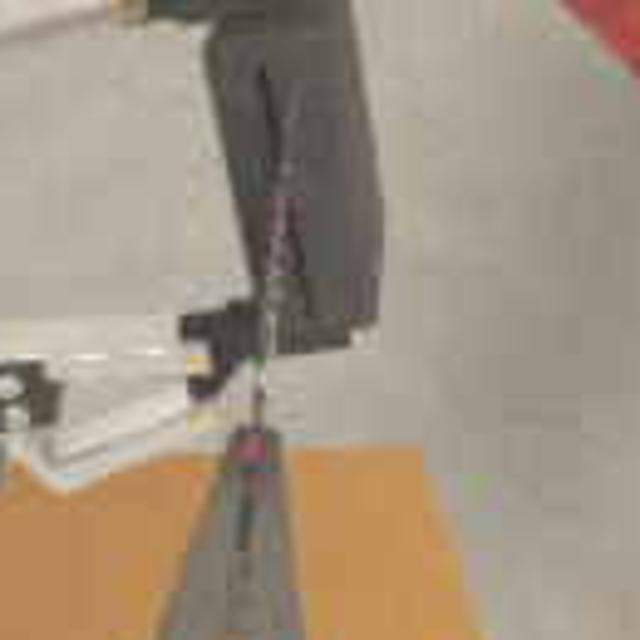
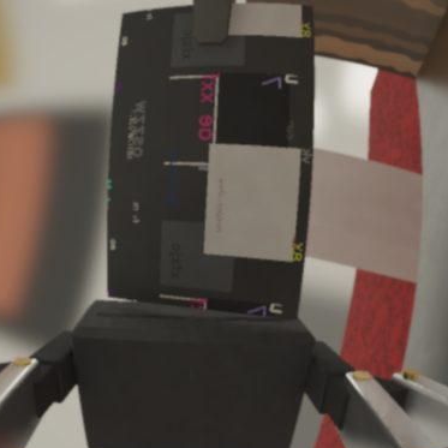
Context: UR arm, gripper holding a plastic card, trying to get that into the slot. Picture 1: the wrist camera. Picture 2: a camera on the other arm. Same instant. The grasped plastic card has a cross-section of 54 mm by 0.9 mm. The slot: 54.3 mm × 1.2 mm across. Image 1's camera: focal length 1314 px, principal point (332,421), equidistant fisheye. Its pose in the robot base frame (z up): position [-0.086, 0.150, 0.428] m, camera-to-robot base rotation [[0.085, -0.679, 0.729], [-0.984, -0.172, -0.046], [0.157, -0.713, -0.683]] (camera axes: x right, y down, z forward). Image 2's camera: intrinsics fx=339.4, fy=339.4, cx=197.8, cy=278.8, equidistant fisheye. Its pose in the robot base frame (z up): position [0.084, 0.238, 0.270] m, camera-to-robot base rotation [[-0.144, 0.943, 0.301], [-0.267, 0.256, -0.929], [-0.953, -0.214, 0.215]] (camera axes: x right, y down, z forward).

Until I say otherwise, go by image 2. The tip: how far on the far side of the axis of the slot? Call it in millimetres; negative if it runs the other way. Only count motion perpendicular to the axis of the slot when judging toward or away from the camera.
0.0
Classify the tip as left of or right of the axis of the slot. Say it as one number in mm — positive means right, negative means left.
0.0
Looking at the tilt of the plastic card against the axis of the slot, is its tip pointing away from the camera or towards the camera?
Towards
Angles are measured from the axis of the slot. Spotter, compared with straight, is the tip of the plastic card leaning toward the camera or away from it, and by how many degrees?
Toward the camera, 2°
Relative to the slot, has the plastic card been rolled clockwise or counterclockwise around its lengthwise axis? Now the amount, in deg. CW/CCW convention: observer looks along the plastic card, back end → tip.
Clockwise, 15°
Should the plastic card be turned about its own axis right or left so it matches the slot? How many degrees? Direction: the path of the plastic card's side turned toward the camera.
Right, 15°
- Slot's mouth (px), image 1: (286,200)
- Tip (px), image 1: (284,207)
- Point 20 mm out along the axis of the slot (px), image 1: (274,252)
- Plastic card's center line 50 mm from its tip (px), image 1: (265,357)
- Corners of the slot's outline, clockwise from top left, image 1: (258,74), (265,74), (311,314), (305,314)
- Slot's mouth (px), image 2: (197,318)
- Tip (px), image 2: (197,308)
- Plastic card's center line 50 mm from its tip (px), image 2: (207,120)
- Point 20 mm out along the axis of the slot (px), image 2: (201,246)
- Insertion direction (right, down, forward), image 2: [-0.05, 0.96, 0.28]
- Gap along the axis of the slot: 2.9 mm
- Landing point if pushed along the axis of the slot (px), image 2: (197,317)
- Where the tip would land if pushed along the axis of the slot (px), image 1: (286,200)
